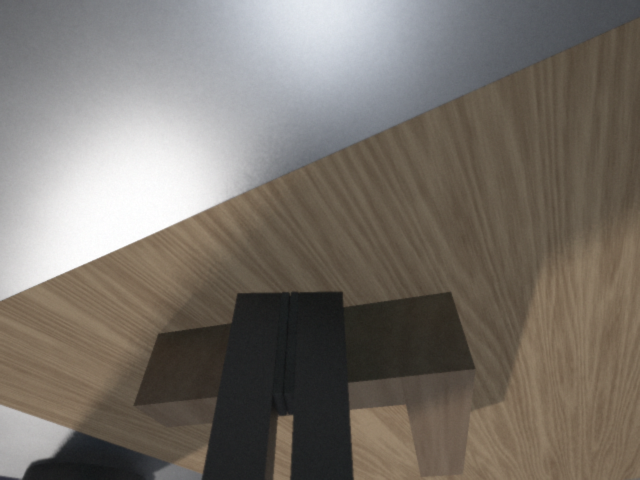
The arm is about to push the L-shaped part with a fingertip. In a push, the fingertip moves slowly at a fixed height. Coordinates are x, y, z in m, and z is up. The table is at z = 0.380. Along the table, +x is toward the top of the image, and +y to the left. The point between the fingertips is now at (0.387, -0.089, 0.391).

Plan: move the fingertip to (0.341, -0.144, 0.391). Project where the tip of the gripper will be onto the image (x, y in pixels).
(440, 373)

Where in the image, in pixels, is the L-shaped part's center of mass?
(372, 390)

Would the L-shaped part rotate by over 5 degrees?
Yes.

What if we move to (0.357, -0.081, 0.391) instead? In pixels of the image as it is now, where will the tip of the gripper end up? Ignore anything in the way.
(274, 353)
